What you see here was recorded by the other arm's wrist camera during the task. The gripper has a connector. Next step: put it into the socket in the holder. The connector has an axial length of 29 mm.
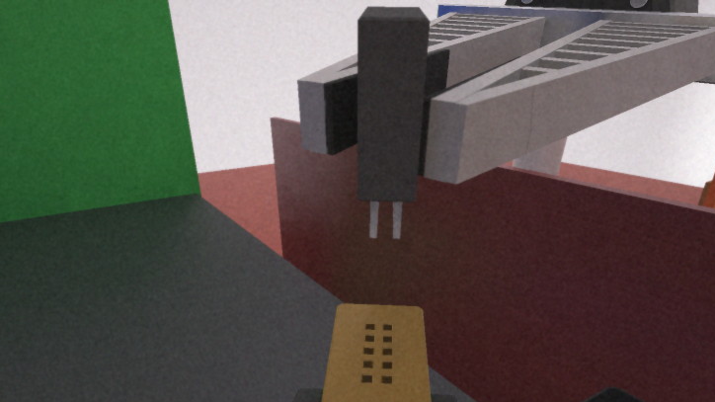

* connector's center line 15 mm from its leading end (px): (389, 122)
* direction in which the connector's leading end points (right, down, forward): [-0.01, 0.82, 0.58]
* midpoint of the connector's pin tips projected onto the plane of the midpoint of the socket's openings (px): (380, 332)

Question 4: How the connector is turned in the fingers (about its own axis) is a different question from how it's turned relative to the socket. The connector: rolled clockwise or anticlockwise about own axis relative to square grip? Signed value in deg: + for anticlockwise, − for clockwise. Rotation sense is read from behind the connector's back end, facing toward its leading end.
30
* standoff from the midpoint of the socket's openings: 25 mm

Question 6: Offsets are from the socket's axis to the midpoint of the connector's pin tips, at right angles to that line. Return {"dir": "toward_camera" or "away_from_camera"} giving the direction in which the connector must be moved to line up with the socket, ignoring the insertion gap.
{"dir": "toward_camera"}

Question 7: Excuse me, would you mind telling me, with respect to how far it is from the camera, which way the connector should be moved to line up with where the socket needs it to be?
Nearer the camera
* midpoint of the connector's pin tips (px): (385, 215)
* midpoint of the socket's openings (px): (378, 350)
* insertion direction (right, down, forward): [-0.01, 0.82, 0.58]

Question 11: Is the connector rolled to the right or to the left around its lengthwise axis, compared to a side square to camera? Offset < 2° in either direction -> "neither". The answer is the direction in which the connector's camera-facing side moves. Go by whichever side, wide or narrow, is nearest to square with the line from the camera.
neither

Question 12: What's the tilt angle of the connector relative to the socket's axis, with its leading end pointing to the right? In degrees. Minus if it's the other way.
0

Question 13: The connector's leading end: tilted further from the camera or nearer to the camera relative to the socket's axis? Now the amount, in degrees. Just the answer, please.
0°
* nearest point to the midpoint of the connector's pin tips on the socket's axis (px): (382, 230)
